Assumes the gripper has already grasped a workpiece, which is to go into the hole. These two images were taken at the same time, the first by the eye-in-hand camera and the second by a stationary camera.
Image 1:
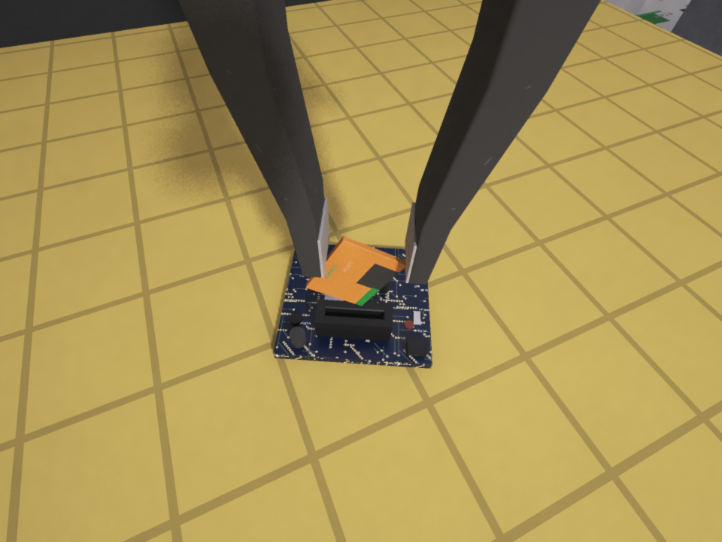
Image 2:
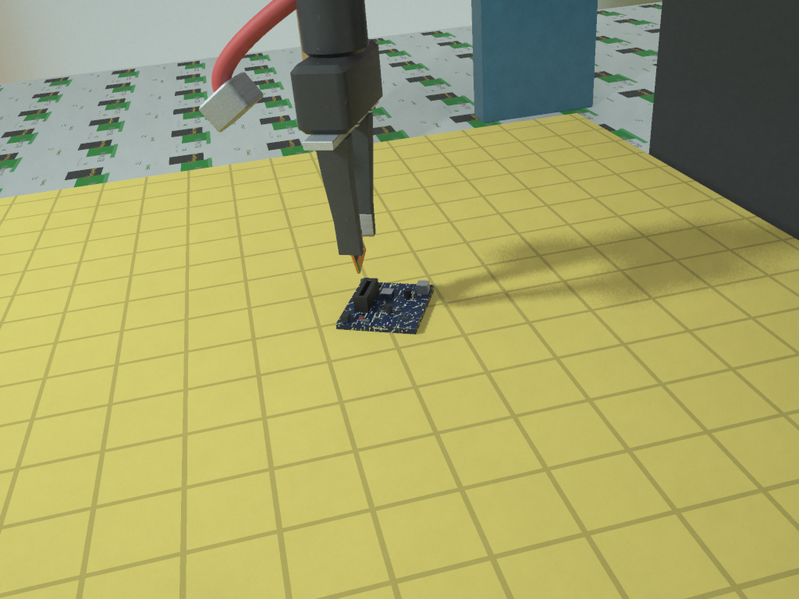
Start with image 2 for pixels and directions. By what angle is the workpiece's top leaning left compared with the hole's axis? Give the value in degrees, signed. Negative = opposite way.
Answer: 8

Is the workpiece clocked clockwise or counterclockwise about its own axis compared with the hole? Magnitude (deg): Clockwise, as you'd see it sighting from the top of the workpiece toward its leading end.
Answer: 0 deg

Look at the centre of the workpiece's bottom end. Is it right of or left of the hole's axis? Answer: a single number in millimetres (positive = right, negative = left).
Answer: -1

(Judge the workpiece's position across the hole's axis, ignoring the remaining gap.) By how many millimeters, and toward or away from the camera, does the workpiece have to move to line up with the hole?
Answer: 8 mm toward the camera.

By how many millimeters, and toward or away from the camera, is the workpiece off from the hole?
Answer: 8 mm away from the camera.

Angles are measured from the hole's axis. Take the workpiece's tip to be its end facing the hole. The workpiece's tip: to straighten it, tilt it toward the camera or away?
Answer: Toward, by 26°.

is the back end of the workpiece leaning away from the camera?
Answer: no
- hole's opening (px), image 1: x=354, y=312
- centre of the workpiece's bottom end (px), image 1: x=334, y=295
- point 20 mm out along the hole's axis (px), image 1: x=354, y=288
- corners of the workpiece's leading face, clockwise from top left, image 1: x=306, y=283, x=361, y=301, x=361, y=306, x=305, y=287
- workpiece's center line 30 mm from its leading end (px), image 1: x=373, y=254
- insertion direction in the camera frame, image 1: [-0.02, 0.58, 0.81]
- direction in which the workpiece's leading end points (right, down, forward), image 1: [-0.47, 0.50, 0.73]
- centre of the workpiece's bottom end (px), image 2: x=362, y=261
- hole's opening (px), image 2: x=365, y=287
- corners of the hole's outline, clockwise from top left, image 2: x=367, y=280, x=371, y=280, x=363, y=295, x=359, y=295
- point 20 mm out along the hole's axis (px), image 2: x=363, y=265
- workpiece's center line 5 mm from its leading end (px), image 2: x=360, y=258
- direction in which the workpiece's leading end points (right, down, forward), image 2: [0.17, 0.55, 0.82]
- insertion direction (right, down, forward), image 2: [0.08, 0.87, 0.49]
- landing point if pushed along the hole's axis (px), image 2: x=364, y=282
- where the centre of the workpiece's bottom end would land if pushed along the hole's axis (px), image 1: x=336, y=318

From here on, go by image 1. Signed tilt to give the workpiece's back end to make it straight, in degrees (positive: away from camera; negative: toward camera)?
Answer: +2°

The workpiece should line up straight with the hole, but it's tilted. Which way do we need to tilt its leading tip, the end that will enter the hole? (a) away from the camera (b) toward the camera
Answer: b
